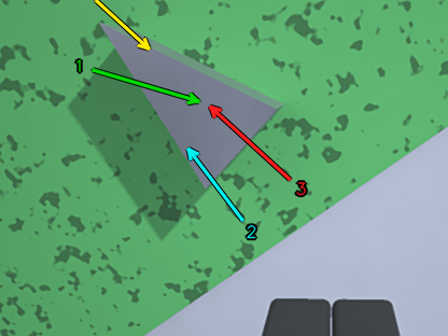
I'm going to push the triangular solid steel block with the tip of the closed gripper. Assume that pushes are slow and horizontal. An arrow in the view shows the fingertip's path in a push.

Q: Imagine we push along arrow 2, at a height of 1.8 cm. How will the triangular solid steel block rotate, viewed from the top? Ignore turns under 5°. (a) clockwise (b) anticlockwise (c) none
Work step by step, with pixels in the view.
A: The push goes from (242, 219) to (188, 149).
In the view, it goes mostly up.
The center of mass is at (205, 107).
The push's line passes left of the center of mass.
Pushing up, left of the center of mass, turns it clockwise.
Answer: a
